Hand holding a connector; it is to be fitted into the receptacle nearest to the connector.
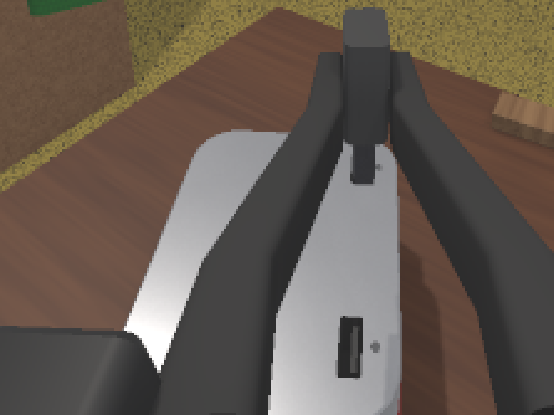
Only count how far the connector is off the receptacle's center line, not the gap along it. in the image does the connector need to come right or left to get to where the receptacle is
left
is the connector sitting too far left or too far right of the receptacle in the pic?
too far right
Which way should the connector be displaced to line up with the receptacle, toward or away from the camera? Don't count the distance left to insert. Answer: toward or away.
toward
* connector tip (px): [362, 164]
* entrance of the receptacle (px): [350, 345]
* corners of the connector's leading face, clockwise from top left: [352, 145], [371, 144], [374, 185], [353, 185]
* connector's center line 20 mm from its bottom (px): [364, 91]
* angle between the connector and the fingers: 93.4°
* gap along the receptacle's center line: 33 mm
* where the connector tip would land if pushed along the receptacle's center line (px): [359, 270]
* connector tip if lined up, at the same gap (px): [353, 232]
